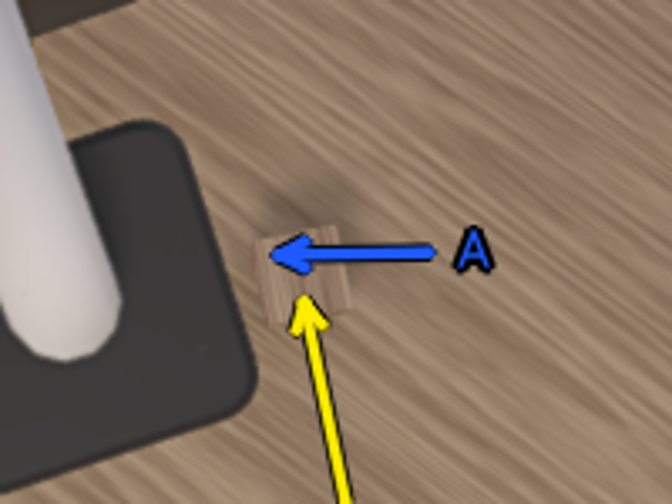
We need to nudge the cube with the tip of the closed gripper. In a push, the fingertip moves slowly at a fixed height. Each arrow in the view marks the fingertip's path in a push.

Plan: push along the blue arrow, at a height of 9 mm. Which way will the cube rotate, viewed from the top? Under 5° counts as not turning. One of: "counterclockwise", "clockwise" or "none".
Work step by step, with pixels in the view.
The push goes from (429, 252) to (278, 255).
In the view, it goes mostly left.
The center of mass is at (300, 278).
The push's line passes above the center of mass.
Pushing left, above the center of mass, turns it counterclockwise.
Answer: counterclockwise
